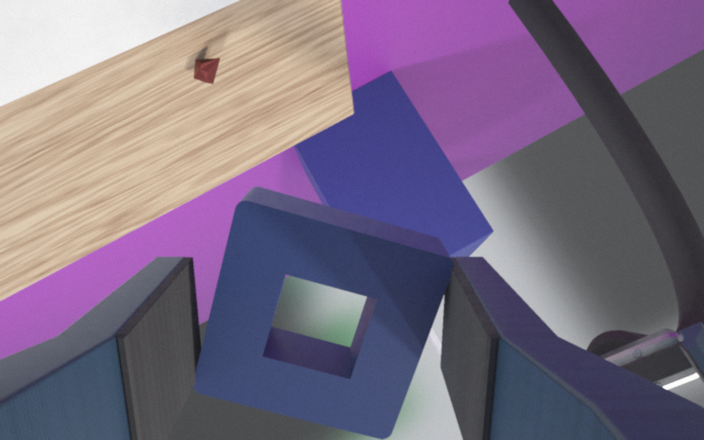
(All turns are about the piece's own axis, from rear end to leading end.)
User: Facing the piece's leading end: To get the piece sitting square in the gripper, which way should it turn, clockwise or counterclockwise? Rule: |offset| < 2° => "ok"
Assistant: clockwise

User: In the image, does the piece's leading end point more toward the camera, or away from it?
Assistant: away

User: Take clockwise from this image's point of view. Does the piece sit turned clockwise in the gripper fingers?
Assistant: yes

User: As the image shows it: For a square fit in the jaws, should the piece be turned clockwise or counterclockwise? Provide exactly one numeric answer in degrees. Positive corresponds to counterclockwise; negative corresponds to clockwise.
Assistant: +16
